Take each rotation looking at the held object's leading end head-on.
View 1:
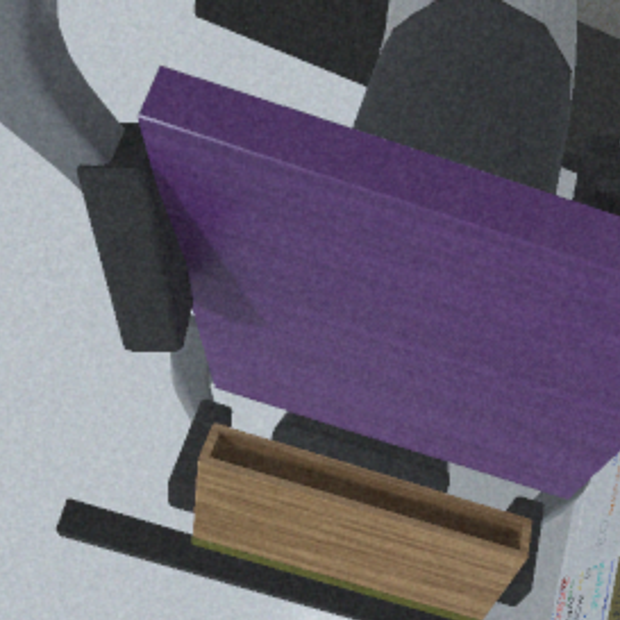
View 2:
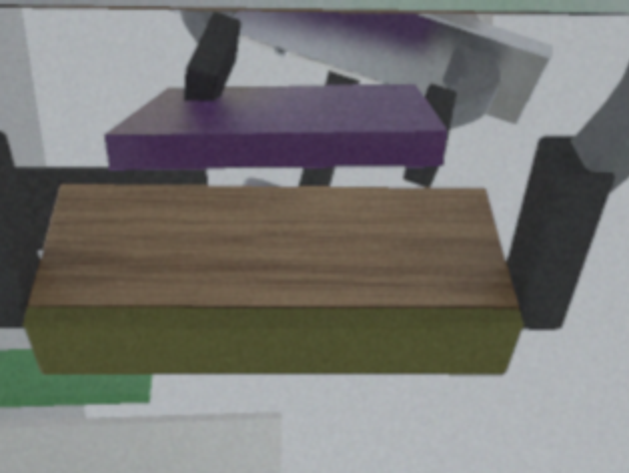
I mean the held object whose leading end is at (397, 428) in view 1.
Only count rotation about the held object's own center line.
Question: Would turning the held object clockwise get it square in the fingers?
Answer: Yes
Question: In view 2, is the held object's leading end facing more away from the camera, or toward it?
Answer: Toward
